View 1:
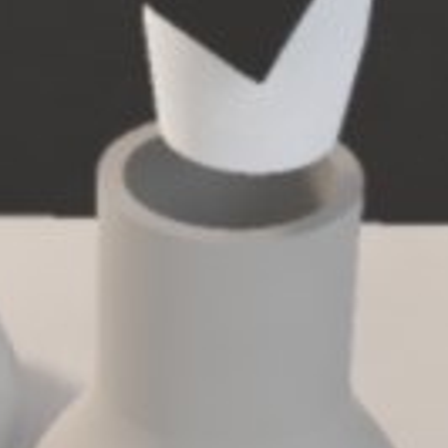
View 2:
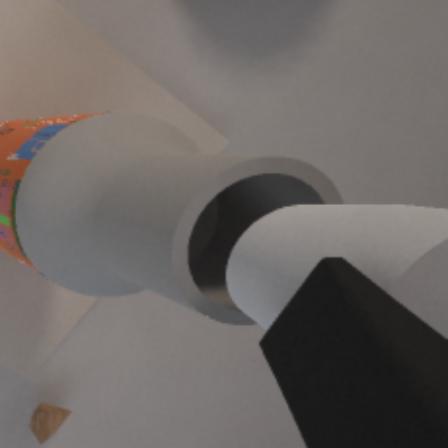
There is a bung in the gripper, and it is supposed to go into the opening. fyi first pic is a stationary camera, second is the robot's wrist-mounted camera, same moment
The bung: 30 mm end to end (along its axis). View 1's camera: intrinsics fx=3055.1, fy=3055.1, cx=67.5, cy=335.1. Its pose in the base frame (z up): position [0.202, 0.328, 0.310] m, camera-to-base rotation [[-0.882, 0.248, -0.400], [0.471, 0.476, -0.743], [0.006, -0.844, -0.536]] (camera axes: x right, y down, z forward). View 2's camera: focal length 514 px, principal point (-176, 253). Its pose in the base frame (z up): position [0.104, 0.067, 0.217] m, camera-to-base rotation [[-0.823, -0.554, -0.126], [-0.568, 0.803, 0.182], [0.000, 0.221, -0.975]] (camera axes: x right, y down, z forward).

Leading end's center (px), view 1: (248, 126)
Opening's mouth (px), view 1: (230, 175)
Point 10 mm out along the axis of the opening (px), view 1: (233, 106)
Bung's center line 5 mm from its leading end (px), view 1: (250, 92)
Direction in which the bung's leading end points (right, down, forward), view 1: [-0.03, 0.83, 0.56]
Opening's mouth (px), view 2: (258, 244)
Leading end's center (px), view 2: (289, 265)
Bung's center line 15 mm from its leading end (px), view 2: (371, 291)
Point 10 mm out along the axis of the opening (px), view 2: (304, 255)
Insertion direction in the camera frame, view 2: [0.00, -0.22, 0.98]
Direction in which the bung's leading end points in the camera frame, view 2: [0.02, -0.25, 0.97]
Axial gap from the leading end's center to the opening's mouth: 8 mm
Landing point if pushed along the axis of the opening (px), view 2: (254, 255)
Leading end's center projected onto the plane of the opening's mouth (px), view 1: (246, 180)

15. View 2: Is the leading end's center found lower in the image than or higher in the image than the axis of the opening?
Lower

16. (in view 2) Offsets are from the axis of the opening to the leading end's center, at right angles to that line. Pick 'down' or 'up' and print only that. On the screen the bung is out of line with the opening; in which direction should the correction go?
up

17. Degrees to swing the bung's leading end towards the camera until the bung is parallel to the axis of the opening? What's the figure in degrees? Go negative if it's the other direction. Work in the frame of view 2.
+1
